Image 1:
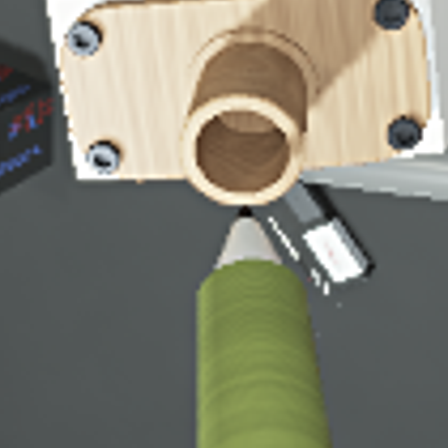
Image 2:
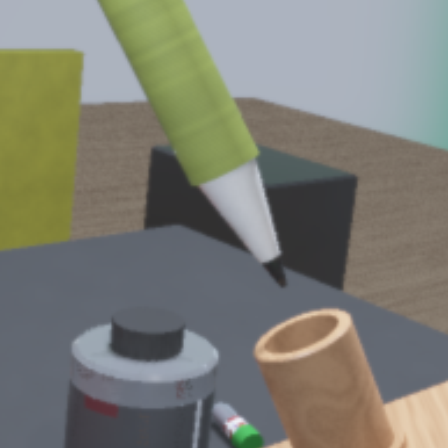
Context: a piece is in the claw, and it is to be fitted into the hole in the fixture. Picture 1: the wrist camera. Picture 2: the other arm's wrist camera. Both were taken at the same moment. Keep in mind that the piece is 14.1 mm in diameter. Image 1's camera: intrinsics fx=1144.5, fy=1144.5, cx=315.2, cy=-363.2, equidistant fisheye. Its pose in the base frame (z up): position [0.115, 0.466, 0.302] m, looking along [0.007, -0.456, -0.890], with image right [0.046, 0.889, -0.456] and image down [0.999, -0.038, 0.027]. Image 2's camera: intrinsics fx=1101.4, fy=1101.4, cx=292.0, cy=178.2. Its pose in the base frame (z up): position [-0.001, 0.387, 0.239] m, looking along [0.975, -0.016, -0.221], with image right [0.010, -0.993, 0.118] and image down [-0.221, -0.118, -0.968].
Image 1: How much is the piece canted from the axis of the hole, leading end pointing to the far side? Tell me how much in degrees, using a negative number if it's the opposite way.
-2

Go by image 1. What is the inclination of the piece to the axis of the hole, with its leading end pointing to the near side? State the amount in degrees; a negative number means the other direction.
2
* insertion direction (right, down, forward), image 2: [0.34, 0.91, 0.24]
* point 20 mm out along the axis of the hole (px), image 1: (232, 210)
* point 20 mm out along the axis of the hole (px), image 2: (264, 238)
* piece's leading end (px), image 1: (244, 209)
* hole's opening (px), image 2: (301, 333)
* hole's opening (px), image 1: (241, 152)
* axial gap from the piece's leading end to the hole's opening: 7.9 mm
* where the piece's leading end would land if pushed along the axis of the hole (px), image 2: (298, 322)
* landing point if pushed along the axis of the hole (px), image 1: (248, 186)

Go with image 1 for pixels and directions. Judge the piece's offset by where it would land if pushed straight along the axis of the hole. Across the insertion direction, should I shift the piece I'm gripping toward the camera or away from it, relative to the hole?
I should shift it toward the camera.

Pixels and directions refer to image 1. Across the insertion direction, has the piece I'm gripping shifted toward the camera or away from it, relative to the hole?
It has shifted away from the camera.

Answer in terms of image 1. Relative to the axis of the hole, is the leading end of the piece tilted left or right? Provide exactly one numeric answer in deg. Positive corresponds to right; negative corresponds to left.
-6

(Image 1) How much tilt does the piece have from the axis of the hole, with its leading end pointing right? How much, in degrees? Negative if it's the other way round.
-6
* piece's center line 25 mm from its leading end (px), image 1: (252, 300)
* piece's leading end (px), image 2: (284, 286)
